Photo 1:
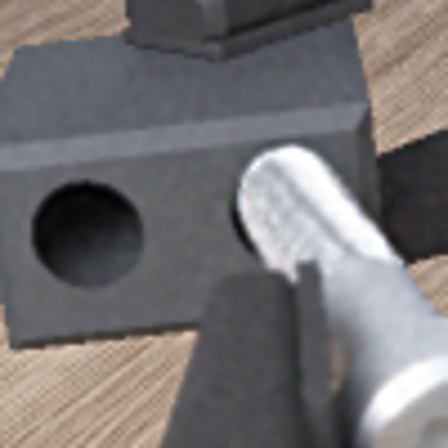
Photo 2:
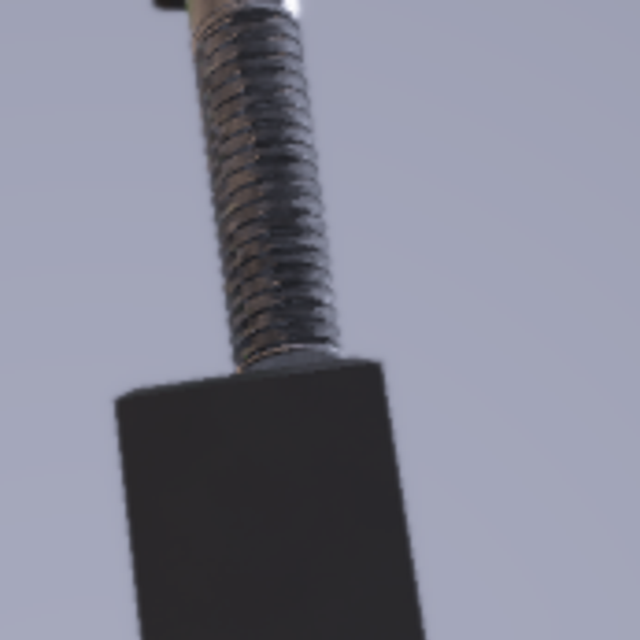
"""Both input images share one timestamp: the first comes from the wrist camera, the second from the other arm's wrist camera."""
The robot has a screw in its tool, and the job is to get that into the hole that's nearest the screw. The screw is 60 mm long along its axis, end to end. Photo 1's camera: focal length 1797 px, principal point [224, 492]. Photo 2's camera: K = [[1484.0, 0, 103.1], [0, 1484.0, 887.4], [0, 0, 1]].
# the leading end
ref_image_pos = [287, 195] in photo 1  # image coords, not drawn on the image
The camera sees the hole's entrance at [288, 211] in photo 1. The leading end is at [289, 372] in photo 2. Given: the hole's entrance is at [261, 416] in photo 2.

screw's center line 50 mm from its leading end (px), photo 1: [425, 405]
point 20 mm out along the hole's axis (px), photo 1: [293, 285]
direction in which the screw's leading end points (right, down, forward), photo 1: [-0.17, -0.45, 0.88]
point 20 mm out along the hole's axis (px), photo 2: [234, 220]
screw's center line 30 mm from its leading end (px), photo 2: [246, 46]
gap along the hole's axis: 4 mm
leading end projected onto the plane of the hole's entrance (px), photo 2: [294, 411]
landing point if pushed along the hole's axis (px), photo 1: [286, 183]

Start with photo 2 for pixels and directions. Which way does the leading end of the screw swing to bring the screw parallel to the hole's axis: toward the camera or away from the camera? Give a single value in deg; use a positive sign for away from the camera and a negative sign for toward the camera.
-10

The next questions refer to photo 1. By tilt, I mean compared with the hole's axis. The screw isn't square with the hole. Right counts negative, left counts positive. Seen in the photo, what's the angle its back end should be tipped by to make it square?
10°

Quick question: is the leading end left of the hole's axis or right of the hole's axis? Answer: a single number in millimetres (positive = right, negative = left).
0
